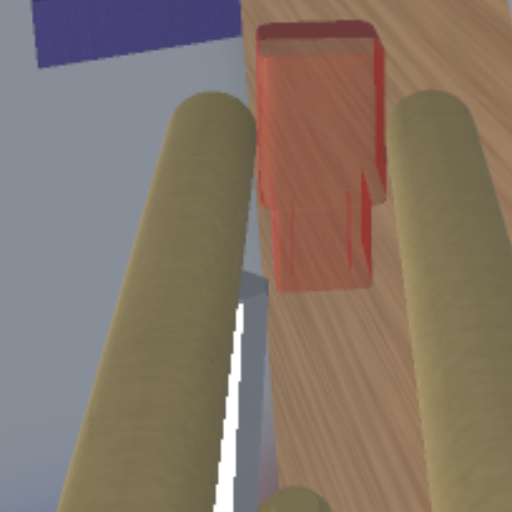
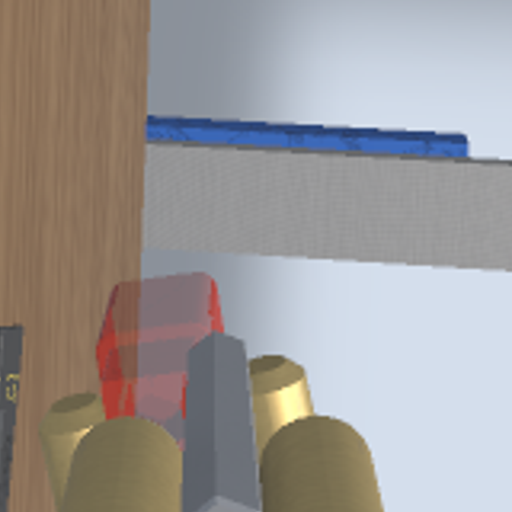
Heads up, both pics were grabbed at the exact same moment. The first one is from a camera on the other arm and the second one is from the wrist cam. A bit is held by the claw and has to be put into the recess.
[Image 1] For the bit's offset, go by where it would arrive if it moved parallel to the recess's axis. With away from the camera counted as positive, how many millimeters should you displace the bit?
-8 mm
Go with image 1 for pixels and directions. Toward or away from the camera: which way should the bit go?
Toward the camera
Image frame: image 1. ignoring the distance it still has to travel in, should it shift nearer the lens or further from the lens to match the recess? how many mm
nearer the lens, 8 mm
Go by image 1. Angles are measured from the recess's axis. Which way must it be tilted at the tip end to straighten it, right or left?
left
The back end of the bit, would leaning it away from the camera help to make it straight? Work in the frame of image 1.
No
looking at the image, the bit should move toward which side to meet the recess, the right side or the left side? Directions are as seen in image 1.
the right side
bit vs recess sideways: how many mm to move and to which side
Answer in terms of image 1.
8 mm, right
